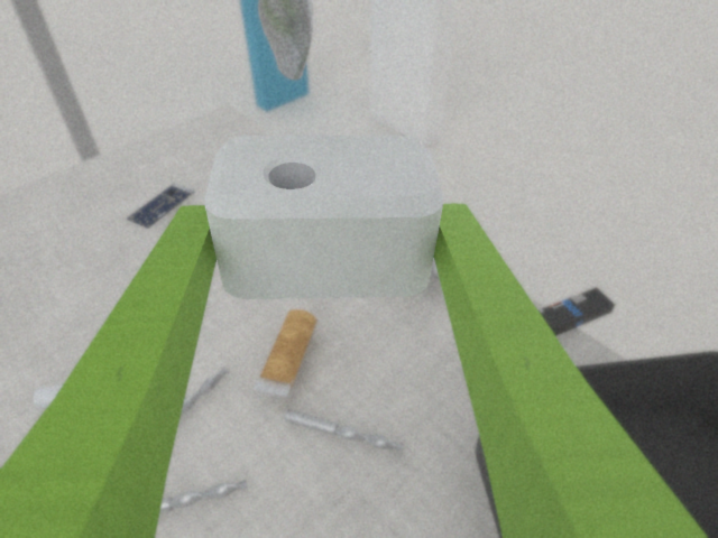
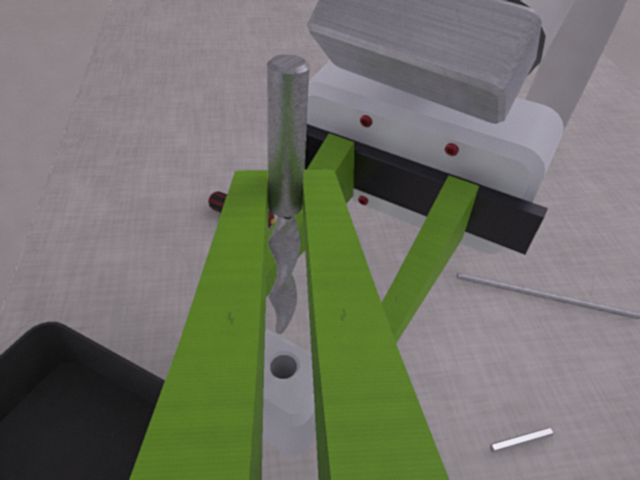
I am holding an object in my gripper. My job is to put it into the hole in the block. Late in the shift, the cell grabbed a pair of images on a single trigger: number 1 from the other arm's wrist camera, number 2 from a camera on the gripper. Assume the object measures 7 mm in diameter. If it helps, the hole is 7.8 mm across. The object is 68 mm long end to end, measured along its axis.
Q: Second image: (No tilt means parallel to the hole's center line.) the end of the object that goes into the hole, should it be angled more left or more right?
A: right
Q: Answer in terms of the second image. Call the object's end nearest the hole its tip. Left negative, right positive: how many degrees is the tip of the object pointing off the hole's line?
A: -2°
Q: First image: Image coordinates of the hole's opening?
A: (291, 171)
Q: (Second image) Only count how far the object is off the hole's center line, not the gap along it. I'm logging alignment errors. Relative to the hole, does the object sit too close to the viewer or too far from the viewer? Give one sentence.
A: It sits too far from the viewer.
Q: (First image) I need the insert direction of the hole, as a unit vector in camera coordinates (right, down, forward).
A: [-0.03, 0.70, 0.71]
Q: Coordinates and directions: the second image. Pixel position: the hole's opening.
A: (283, 365)
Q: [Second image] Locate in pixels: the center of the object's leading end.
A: (282, 323)
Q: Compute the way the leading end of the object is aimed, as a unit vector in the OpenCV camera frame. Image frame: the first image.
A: [-0.03, 0.66, 0.75]
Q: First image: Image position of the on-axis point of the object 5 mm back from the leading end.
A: (287, 31)
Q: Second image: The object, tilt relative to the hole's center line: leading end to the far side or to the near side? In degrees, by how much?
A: Near side, 3 deg
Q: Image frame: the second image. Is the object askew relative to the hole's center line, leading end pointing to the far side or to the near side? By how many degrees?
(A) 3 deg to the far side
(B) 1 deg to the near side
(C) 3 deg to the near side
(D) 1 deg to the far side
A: C
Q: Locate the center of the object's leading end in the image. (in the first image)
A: (289, 67)
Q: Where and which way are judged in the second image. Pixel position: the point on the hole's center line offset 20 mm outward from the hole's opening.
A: (282, 323)
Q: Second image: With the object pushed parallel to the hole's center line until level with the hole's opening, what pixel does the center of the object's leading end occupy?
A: (283, 360)
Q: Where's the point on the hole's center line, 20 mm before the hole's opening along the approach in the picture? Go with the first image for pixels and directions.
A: (283, 50)
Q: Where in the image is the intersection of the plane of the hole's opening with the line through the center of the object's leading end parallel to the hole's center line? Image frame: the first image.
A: (296, 175)
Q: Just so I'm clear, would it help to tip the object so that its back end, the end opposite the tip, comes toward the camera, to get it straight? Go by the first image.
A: No
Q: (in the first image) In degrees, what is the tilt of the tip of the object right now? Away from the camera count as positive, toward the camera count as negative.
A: +3°
